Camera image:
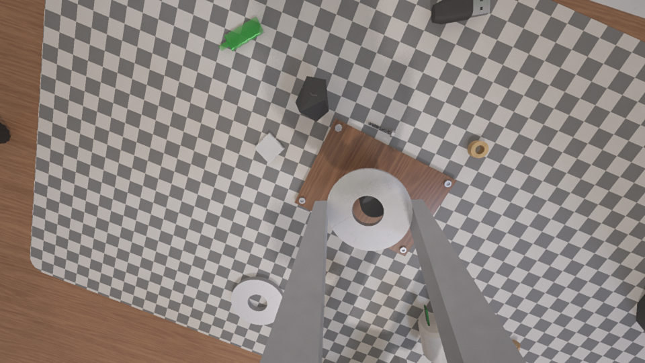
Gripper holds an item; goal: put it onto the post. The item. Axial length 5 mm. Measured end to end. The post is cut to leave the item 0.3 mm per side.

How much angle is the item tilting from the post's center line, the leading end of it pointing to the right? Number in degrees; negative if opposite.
9

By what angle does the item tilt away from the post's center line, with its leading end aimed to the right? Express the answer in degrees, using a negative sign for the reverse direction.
9

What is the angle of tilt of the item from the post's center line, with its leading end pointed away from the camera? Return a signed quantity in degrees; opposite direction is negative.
7

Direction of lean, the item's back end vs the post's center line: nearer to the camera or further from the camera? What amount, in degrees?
Nearer, 7 degrees
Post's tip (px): (375, 205)
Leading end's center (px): (368, 208)
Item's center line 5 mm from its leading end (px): (367, 211)
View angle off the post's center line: 22 degrees
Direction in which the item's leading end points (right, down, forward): [0.25, -0.19, 0.95]
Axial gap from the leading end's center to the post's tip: 7 mm
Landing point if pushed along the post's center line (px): (367, 204)
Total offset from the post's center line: 5 mm
